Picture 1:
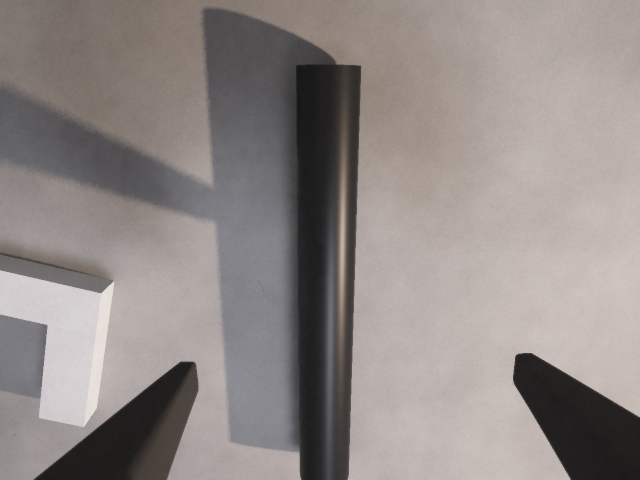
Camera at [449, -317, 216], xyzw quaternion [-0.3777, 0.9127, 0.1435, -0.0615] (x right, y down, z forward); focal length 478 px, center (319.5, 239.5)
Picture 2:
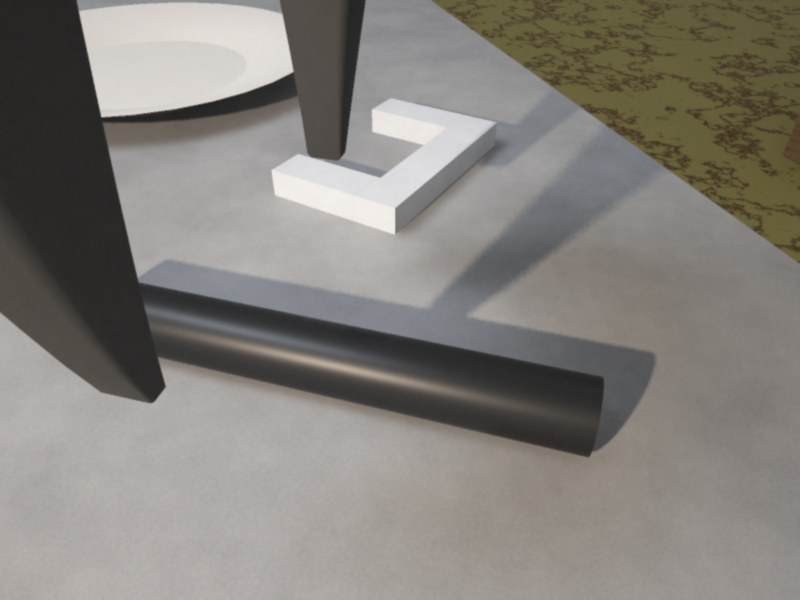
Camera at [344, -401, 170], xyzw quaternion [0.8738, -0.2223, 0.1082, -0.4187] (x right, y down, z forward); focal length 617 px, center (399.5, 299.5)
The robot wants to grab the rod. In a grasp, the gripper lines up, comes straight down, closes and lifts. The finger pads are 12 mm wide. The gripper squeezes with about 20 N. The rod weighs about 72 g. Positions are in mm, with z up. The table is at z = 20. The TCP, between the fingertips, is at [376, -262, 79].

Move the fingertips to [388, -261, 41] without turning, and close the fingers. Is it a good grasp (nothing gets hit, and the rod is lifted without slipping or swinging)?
No

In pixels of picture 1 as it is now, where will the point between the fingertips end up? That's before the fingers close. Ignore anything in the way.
[326, 301]

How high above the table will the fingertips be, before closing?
21 mm

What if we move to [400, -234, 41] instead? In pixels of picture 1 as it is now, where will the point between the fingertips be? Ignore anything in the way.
[259, 326]

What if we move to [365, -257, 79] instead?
[369, 400]

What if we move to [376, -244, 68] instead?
[316, 385]
